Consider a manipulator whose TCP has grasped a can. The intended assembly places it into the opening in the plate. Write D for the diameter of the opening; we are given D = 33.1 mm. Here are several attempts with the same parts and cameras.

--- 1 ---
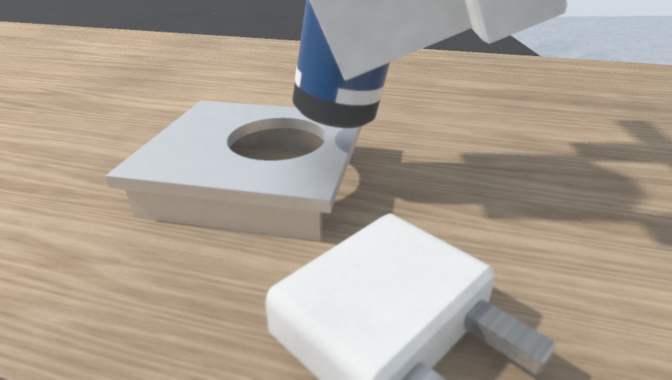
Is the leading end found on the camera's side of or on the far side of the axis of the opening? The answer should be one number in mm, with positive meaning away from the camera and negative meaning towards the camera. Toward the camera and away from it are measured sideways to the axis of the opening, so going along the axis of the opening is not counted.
-3.0

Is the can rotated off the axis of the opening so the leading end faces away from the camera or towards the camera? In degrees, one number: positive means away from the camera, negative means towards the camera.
1

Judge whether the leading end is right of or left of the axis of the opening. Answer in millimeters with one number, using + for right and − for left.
18.9

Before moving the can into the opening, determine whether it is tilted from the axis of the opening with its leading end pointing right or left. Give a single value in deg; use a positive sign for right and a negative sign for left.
-11

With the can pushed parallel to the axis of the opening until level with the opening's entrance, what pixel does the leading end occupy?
(333, 138)

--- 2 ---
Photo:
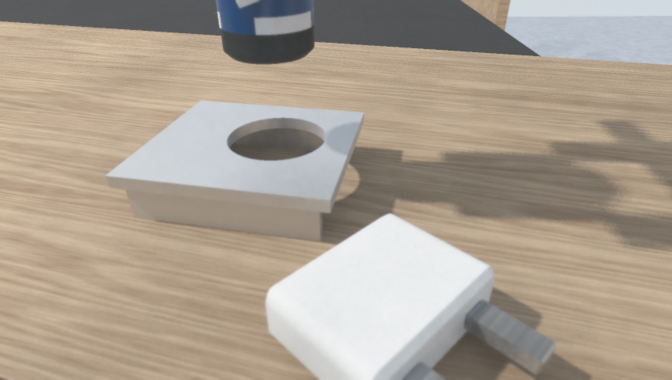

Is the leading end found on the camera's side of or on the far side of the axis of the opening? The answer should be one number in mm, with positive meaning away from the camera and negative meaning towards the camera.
0.0

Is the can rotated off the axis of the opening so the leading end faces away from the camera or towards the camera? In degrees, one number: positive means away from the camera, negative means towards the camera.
0

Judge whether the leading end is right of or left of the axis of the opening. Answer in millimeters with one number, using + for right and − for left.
0.0

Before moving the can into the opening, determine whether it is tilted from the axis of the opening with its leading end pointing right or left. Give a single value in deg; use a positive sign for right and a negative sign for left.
0

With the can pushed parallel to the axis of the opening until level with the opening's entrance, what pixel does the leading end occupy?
(276, 137)

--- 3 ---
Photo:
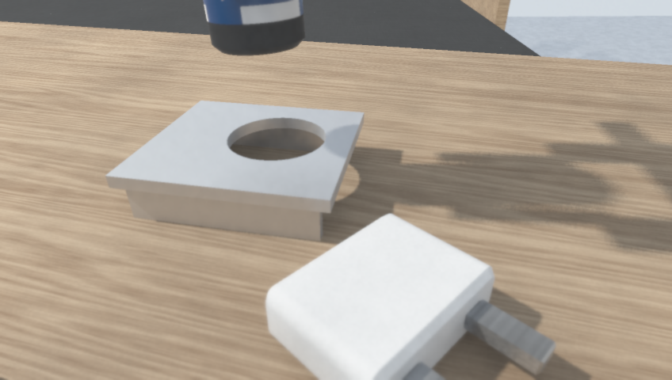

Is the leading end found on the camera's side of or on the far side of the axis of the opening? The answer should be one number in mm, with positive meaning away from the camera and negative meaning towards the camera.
-1.7

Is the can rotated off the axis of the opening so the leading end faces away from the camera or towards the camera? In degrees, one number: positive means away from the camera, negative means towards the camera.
-3

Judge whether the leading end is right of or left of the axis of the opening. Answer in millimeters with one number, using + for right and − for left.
-2.7

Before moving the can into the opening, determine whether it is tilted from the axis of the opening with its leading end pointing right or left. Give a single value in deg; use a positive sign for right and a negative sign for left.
2

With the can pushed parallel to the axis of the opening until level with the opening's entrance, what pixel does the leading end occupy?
(268, 139)

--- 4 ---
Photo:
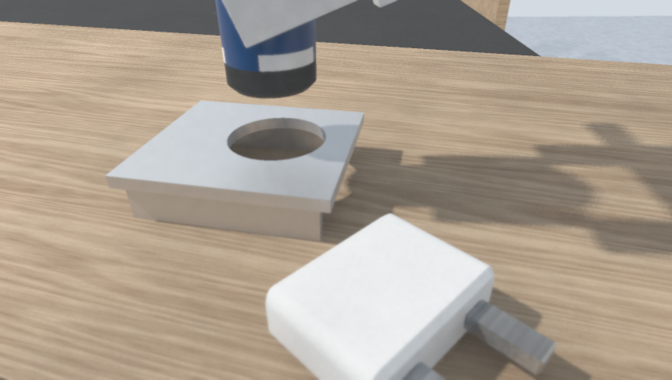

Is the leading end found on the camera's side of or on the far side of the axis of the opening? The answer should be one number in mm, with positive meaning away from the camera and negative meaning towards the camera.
-2.8

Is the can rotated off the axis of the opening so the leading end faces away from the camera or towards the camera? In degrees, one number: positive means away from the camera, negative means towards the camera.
0

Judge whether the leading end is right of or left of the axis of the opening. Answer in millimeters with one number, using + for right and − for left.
0.1

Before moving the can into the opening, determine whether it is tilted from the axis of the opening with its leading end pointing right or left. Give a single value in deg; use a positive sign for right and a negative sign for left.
0

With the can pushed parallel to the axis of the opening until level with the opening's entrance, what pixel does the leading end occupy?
(277, 140)

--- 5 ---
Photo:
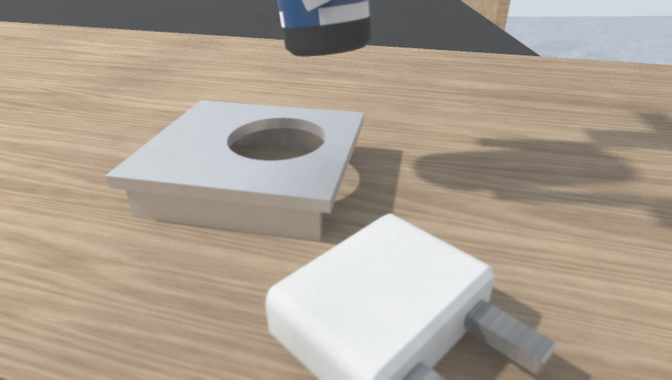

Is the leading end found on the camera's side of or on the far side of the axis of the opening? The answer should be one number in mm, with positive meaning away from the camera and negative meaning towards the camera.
4.5

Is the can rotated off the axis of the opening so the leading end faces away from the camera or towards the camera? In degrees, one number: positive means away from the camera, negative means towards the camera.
-8

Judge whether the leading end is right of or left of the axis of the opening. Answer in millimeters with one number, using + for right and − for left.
18.3

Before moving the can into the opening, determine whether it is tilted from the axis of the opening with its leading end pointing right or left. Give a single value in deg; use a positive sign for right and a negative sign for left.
6

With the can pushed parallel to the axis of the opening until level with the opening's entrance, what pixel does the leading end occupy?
(330, 129)

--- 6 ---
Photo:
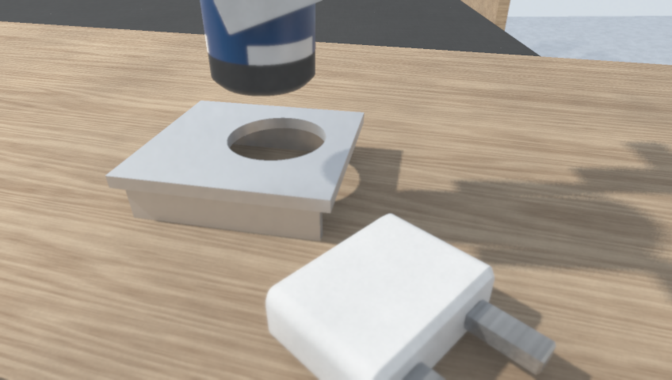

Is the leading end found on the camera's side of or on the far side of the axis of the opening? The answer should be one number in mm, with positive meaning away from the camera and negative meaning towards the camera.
-19.4

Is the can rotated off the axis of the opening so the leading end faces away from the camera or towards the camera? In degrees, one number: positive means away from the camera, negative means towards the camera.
3

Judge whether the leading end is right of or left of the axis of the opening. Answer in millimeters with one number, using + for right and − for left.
-2.1

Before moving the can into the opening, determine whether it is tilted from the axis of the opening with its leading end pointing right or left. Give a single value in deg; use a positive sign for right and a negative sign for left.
-1

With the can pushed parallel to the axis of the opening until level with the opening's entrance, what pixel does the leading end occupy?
(272, 165)

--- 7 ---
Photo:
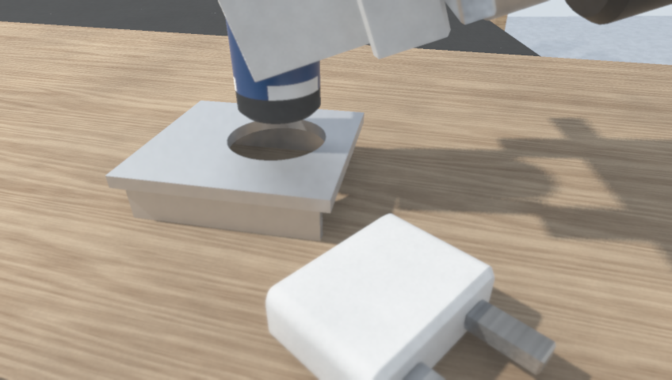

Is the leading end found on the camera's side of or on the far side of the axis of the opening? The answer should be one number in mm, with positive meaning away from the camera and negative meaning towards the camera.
2.5

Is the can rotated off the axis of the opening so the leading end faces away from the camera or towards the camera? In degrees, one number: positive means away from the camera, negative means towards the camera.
0

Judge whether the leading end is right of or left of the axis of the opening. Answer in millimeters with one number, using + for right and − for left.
1.7

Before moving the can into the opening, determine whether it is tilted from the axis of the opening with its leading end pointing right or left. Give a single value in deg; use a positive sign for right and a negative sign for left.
0

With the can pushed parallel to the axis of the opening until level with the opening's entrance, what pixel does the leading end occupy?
(281, 133)
